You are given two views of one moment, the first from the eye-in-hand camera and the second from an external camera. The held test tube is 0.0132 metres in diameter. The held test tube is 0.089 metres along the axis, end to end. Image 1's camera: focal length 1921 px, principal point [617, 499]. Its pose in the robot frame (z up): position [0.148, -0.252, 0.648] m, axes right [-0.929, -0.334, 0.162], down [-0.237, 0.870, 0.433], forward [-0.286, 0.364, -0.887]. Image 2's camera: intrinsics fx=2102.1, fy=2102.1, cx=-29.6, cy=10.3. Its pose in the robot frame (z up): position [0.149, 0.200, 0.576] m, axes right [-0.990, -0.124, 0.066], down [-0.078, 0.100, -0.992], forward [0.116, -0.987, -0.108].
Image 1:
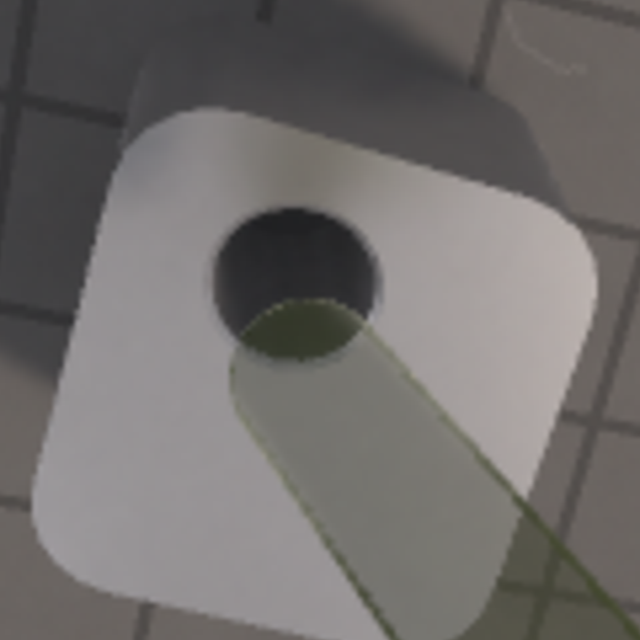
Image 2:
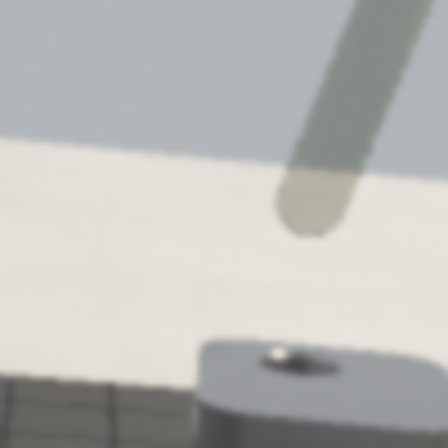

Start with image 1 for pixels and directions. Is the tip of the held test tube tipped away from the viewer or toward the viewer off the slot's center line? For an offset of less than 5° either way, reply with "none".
none

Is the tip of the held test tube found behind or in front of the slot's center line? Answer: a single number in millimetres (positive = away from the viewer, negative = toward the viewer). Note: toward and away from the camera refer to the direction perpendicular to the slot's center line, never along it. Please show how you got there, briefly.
Image 1: tip at [286, 348], slot at [294, 288]
Image 2: tip at [297, 234], slot at [297, 363]
Let g be the gap along the axis, d the offset away from image 1's camera, and s the offset to the right in image 1
s ≈ -0.9 mm
In image 1 it looks 5.0 mm out along the axis: 0.33 g + 0.94 d + 0.01 s = 5.0
In image 2 it looks 23.9 mm out along the axis: 0.97 g - 0.24 d + 0.09 s = 23.9
Solving: g = 24.0 mm, d = -3.1 mm
=> -3.1

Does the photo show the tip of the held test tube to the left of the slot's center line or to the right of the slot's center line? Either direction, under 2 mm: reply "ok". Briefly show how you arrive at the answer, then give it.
Tip at [286, 348], slot at [294, 288]
Gap along the axis ≈ 24.0 mm
Pushed straight in, it lands at [284, 256]
Its miss has a component of 9.2 px to the left
Scale that way ≈ 10.66 px/mm
Offset = 9.2 / 10.66 = 0.9 mm
=> ok

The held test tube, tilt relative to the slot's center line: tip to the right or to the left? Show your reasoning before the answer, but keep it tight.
Tip at [286, 348]
30 mm back along its center line: [415, 515]
If it were straight, that would be at [290, 505]
The difference has a component of 125.7 px to the right
At about 14.26 px/mm, that's 125.7 / 14.26 = 8.8 mm
Its tail end leans asin(8.8 / 30) = 17° that way, so its tip points to the left
=> Left
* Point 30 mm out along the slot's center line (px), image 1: [299, 412]
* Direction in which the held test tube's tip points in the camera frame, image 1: [-0.44, -0.46, 0.77]
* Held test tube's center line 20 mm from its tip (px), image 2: [338, 137]
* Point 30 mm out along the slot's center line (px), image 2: [310, 207]
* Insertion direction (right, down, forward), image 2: [-0.07, 0.99, 0.11]
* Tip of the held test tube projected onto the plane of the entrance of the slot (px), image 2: [287, 358]
